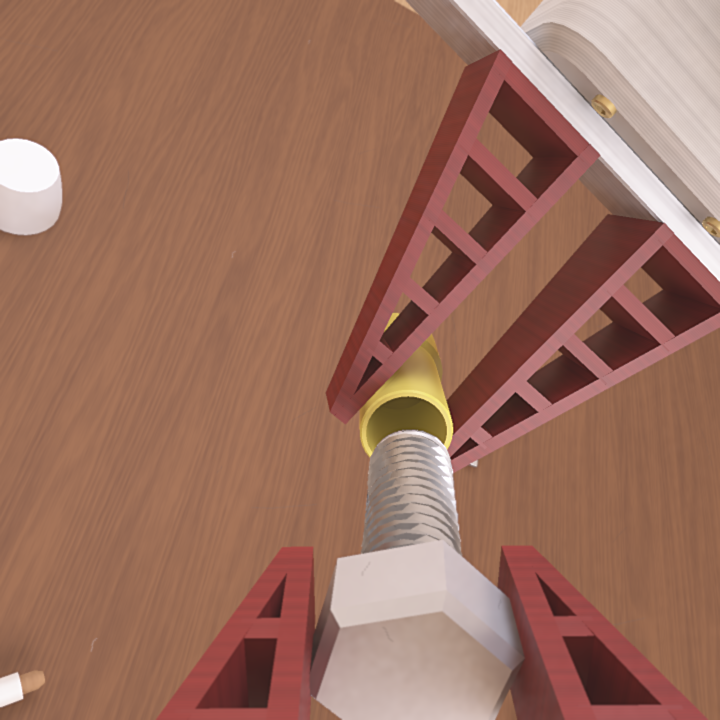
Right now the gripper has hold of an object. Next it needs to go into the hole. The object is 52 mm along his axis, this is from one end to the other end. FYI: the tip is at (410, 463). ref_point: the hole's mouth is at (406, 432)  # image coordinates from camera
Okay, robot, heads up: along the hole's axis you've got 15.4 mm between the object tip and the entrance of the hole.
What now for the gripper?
Tilt the object's tail end 4 deg to the right, pivoting on its tip. Shift the object 2 mm away from the viewer. Then slide it straight in.

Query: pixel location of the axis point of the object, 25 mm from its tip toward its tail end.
(411, 547)

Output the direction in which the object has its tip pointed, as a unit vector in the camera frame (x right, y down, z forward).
[0.06, -0.40, 0.91]

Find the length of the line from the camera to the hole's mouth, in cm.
15.2 cm

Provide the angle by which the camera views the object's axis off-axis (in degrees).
32

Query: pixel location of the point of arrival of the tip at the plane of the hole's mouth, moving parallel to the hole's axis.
(404, 426)

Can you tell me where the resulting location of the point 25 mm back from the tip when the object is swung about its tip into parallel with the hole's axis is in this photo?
(422, 545)
